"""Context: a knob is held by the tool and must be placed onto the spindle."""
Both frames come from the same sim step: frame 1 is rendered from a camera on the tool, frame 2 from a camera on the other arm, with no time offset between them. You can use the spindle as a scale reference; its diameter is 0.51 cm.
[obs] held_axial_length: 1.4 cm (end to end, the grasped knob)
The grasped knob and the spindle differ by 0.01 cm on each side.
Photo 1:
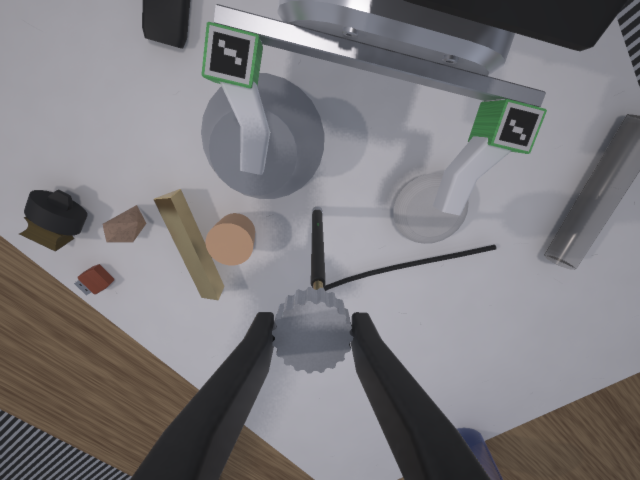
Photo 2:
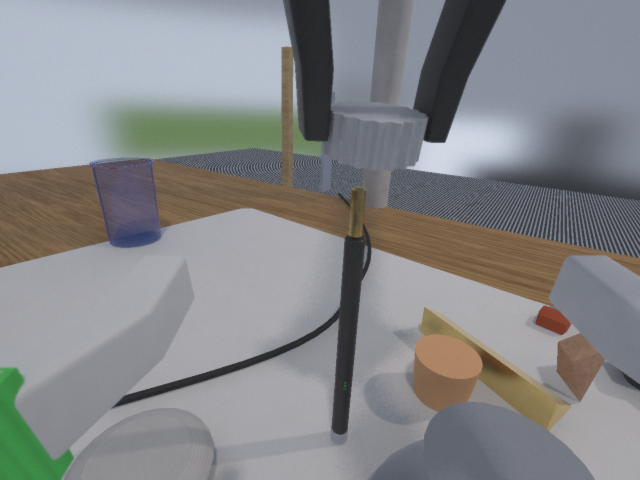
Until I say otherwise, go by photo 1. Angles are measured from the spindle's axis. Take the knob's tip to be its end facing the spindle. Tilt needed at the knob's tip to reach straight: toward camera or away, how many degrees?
Toward, 10°
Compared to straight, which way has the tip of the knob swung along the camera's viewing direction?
Away from the camera
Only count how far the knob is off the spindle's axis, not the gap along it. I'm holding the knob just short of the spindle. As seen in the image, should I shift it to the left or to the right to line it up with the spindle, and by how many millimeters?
To the right, 2.6 mm
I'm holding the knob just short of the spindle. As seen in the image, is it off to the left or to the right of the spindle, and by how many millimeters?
To the left, 2.6 mm
